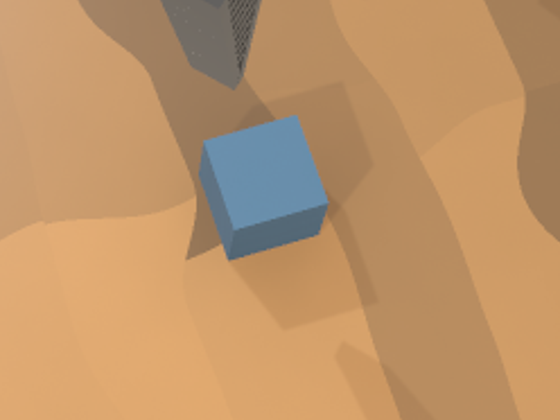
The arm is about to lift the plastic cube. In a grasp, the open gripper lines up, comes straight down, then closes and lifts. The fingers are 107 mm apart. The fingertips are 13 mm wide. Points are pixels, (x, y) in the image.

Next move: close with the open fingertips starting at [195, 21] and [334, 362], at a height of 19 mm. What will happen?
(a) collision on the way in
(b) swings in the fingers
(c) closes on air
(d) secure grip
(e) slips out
d
